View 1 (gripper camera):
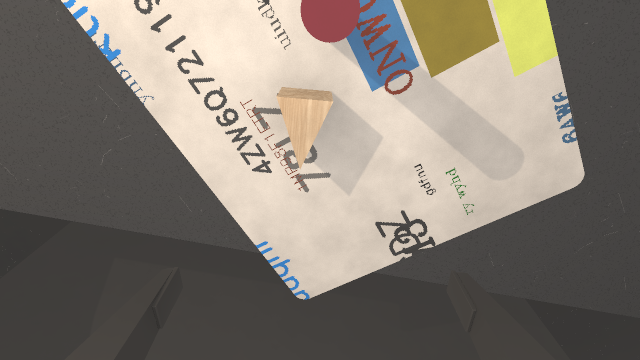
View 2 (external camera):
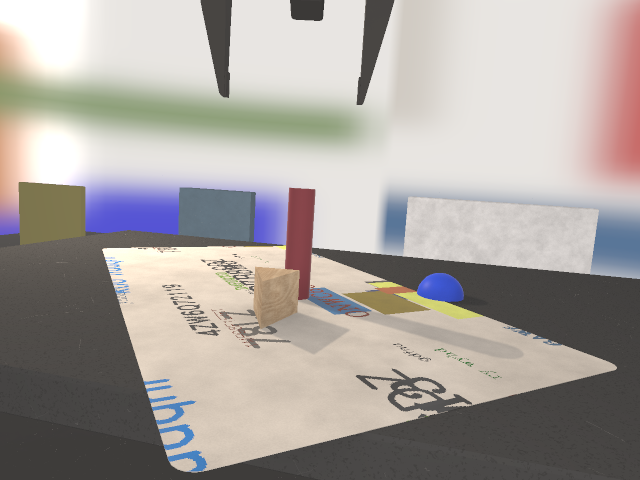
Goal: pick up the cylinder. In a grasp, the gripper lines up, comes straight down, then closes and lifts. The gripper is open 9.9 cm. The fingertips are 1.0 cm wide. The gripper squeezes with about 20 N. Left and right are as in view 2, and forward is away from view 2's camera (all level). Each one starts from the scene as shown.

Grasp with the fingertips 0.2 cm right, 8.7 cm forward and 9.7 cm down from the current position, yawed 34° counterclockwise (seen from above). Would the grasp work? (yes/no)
yes

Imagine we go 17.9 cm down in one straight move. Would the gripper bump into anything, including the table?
Yes.

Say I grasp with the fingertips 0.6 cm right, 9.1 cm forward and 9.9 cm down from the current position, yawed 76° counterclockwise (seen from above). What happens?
It's held firmly, and lifts cleanly.

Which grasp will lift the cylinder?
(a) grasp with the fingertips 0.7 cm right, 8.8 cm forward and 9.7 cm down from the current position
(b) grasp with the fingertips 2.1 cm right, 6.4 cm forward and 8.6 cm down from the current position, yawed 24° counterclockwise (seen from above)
(a)

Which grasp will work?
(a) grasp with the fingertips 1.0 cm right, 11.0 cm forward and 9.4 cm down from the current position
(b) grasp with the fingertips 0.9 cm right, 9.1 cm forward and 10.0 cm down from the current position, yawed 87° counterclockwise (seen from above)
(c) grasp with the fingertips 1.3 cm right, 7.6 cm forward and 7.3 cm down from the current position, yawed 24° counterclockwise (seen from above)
(b)

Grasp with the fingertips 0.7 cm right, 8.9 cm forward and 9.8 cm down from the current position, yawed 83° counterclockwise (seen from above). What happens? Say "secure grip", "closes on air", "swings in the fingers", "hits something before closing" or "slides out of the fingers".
secure grip

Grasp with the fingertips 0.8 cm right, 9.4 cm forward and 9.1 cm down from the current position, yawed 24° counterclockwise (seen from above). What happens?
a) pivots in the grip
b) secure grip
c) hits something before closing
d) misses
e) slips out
b
